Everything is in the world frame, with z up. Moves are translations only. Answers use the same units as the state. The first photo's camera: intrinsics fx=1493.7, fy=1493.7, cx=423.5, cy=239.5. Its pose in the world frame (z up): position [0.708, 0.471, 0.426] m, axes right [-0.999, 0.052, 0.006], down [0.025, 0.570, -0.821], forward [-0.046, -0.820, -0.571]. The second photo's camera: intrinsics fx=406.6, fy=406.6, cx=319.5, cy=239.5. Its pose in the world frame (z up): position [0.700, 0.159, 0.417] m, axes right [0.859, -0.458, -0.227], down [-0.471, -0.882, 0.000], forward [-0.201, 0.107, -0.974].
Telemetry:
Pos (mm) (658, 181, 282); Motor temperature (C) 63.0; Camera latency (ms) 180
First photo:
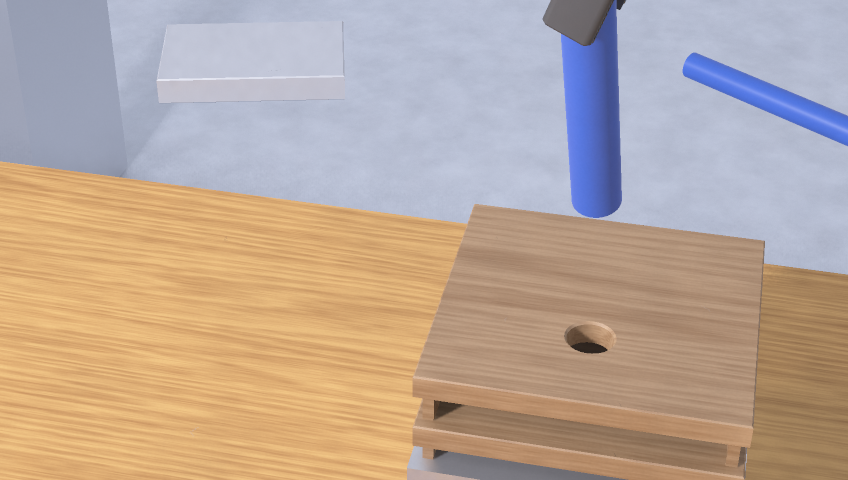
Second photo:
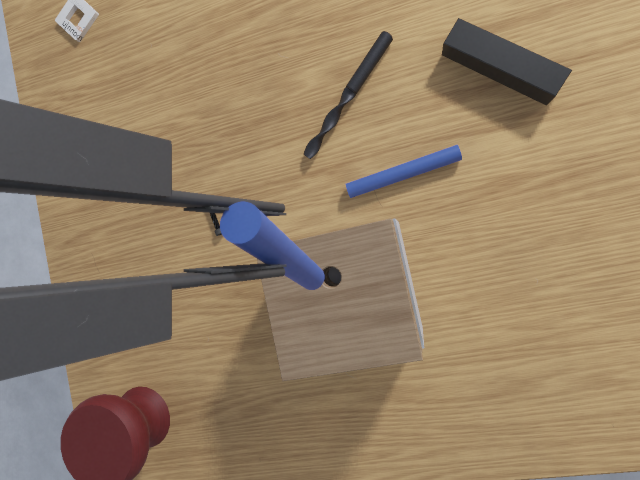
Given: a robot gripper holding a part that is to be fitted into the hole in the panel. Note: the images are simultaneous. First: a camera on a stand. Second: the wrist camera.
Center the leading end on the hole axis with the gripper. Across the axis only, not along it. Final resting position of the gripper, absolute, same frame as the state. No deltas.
(656, 178, 282)
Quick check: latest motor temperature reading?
63.0 C
